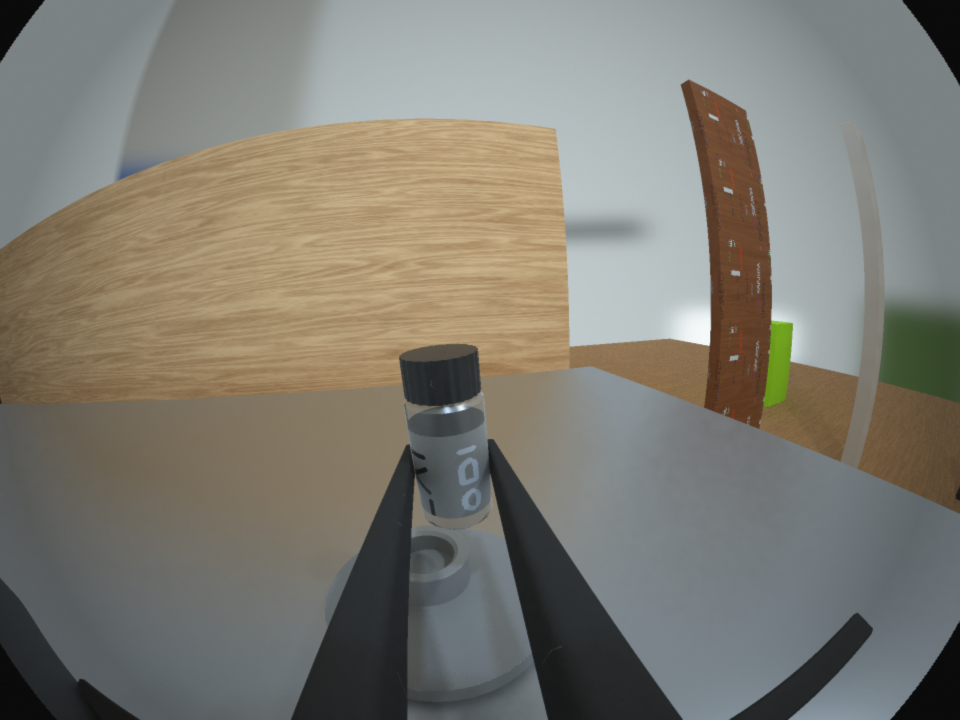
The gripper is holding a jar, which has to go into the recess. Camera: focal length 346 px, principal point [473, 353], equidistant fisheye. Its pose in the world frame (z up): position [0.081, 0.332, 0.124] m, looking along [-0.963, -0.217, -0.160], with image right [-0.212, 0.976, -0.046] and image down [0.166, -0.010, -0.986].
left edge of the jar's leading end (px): [429, 515]
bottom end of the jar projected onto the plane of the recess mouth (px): [463, 569]
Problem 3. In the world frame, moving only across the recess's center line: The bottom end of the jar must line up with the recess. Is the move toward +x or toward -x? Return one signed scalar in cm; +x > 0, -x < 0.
-0.78
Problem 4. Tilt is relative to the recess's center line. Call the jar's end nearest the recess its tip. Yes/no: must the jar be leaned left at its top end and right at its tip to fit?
no
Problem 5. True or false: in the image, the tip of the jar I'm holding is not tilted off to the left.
True
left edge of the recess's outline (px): [393, 552]
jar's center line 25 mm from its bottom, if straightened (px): [452, 446]
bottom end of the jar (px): [458, 511]
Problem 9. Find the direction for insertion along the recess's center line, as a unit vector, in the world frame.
[0.00, 0.00, -1.00]
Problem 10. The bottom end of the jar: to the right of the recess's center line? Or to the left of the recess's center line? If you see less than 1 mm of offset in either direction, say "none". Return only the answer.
right
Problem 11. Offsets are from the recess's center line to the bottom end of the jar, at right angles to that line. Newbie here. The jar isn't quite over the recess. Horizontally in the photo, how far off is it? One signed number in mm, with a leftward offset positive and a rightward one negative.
-14.4 mm
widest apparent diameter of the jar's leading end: 57 px
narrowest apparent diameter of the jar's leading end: 34 px
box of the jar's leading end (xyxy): [429, 494, 486, 529]
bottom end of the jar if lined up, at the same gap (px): [415, 494]
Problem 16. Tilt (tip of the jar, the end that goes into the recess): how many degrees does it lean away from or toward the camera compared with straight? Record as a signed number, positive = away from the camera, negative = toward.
3°
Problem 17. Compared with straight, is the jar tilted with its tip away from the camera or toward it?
It's tilted with its tip away from the camera.
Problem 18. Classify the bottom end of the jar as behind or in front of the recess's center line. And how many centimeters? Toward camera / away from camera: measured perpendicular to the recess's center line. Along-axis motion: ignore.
1.40 cm in front
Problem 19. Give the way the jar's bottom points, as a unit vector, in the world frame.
[-0.06, 0.03, -1.00]
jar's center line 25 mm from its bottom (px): [449, 448]
